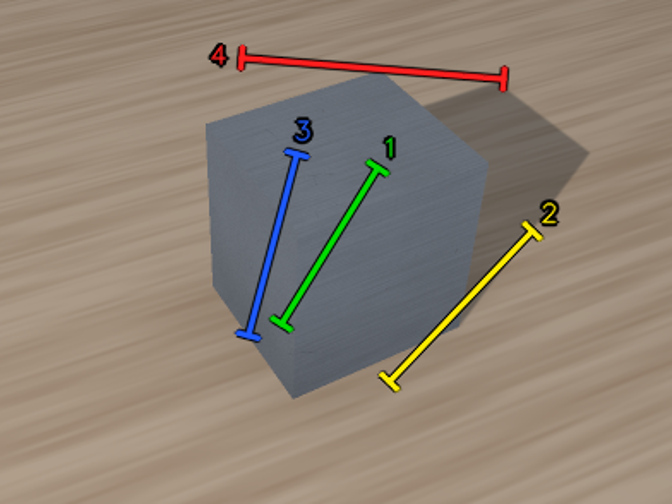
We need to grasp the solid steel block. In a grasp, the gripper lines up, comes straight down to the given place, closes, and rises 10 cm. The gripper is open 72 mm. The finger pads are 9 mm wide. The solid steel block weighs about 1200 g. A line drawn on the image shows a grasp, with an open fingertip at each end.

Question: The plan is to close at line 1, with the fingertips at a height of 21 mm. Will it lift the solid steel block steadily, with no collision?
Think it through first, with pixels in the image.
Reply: Open fingertips: (281, 323) and (377, 167)
Way in: a finger hits the solid steel block at (281, 214).
Answer: No.
